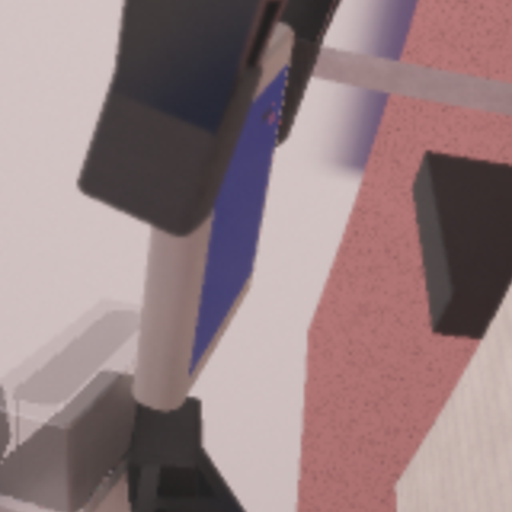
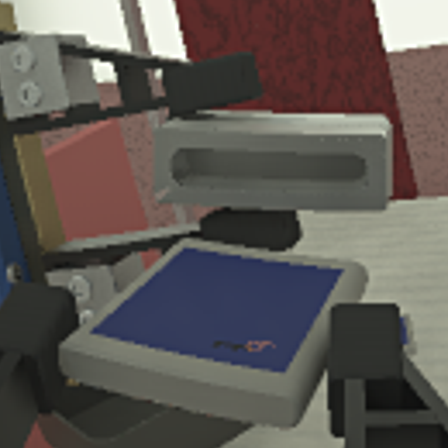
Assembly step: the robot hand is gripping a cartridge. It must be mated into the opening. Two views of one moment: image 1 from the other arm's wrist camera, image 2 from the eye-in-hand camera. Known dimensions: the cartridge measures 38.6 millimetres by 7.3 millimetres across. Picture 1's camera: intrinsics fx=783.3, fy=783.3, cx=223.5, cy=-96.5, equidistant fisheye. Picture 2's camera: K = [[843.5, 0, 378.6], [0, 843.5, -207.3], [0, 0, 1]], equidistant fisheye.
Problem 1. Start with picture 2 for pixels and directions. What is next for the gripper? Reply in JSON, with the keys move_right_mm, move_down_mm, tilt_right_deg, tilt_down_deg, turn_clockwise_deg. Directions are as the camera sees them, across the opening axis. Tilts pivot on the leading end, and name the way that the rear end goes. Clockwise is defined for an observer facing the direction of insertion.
{"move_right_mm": -0.9, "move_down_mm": -18.3, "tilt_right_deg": 12, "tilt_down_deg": -9, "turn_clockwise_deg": -2}
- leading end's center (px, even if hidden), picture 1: [197, 337]
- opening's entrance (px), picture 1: [88, 351]
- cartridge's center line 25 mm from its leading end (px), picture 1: [217, 205]
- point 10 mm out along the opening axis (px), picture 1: [87, 298]
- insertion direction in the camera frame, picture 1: [-0.03, 0.99, -0.11]
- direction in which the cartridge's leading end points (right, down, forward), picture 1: [-0.13, 0.98, 0.13]
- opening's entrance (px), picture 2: [268, 171]
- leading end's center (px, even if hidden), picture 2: [270, 265]
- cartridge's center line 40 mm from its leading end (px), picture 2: [192, 363]
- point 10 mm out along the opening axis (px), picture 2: [262, 179]
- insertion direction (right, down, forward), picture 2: [-0.02, 0.28, 0.96]
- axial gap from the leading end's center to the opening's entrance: 6 mm
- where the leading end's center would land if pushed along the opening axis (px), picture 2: [273, 258]
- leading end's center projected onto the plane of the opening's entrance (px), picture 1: [196, 369]
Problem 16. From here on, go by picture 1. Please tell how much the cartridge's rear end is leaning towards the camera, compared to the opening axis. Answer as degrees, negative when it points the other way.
14
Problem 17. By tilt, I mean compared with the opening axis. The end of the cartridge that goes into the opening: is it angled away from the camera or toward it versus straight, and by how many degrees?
Away from the camera, 14°
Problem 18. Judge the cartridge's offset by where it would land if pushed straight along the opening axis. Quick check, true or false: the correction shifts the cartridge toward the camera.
False
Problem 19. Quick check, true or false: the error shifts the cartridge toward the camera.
True
